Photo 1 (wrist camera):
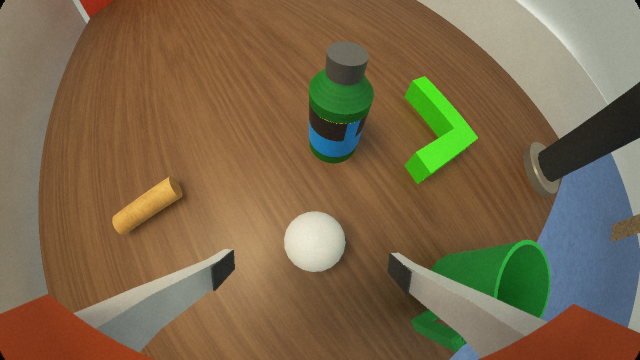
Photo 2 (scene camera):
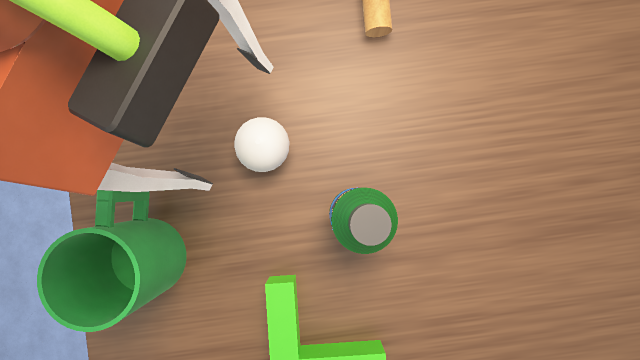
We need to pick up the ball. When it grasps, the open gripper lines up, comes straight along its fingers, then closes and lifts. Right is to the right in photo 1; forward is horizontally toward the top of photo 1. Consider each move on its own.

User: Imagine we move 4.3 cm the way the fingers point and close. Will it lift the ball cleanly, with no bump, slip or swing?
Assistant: Yes.

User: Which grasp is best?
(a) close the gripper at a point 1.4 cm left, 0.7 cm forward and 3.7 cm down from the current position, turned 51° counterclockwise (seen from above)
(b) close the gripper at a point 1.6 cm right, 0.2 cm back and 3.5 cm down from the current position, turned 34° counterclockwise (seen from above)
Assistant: (a)

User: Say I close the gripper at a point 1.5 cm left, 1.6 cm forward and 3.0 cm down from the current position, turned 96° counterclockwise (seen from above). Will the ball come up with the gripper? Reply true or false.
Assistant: false

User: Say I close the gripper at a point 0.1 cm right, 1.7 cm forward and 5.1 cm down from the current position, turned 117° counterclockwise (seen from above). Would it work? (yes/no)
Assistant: yes

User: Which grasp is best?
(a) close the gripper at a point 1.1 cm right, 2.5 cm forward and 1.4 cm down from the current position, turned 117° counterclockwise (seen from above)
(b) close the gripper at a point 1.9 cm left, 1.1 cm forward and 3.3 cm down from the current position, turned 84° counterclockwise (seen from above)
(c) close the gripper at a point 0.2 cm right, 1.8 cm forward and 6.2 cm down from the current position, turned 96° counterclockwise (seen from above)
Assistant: (c)

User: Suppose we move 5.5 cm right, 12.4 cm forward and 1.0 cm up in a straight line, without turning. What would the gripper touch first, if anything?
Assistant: The bottle

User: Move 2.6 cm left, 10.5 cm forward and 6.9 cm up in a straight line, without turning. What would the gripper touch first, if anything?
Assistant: Nothing
